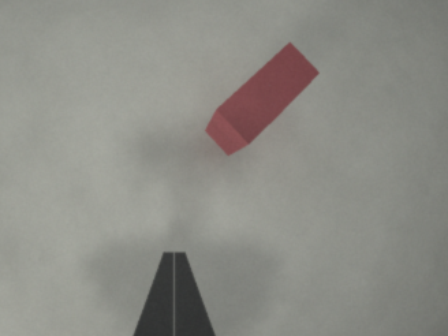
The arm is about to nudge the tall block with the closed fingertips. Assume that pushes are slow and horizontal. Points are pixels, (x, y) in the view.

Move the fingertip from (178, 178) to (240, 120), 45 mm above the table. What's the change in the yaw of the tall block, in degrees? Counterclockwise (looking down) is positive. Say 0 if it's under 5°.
0
